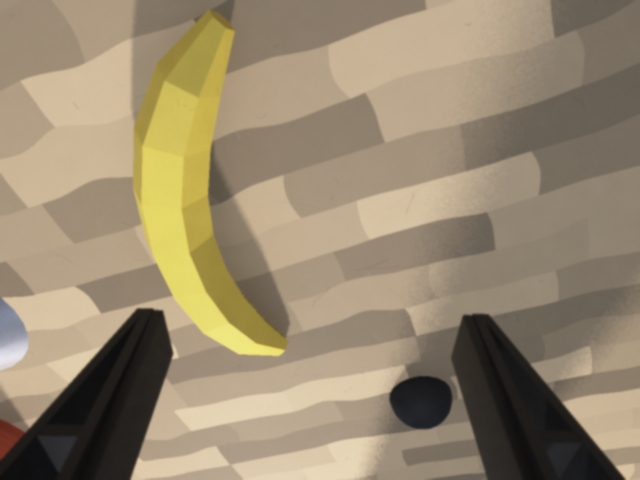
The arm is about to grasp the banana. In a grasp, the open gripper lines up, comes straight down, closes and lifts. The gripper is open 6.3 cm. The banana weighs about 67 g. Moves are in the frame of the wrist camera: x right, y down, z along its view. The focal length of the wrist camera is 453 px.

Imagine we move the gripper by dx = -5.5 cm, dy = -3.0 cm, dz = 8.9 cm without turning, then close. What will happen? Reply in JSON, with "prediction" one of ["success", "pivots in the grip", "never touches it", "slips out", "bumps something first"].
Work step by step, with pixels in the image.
Open fingertips: (107, 215) and (258, 218)
Their height above the table: 0.9 cm
Way in: clear.
The fingers overlap it by 1.6 cm from their tips.
Width at the pads: 2.8 cm
Once gripped, the pads press on it head-on.
Weight: about 67 g
Center of mass: (198, 234), 0.9 cm horizontally from the middle of where it's gripped
The pads can hold that.
Answer: {"prediction": "success"}
